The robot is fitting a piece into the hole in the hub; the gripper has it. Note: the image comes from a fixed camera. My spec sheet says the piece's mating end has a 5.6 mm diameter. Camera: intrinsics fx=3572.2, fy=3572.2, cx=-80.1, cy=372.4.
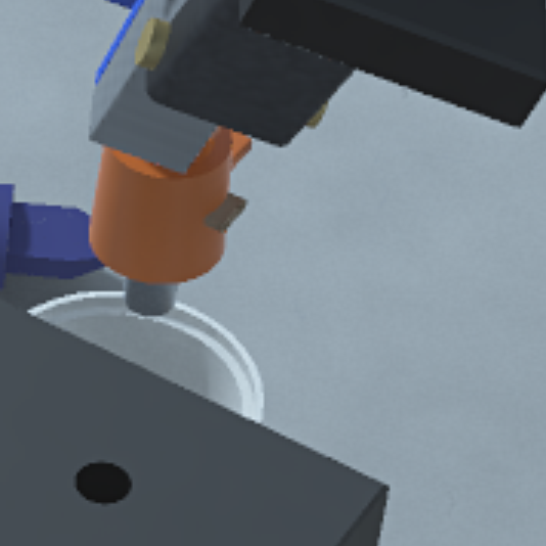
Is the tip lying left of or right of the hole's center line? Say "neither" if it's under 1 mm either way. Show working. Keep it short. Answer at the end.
Tip at (149, 300), hole at (103, 482)
Gap along the axis ≈ 28.1 mm
Pushed straight in, it lands at (128, 481)
Its miss has a component of 24.7 px right
Scale that way ≈ 9.02 px/mm
Offset = 24.7 / 9.02 = 2.7 mm
Answer: right
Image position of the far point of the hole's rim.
(105, 462)
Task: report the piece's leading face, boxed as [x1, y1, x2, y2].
[123, 282, 175, 318]
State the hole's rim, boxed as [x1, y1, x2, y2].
[74, 462, 131, 504]
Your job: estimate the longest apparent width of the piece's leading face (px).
53 px
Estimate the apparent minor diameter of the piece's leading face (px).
35 px
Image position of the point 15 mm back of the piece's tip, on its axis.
(162, 193)
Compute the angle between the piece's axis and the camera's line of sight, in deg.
47 deg
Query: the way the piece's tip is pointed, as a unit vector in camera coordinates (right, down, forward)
[-0.04, 0.72, 0.70]
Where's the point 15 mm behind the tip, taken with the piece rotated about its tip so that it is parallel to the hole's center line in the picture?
(161, 195)
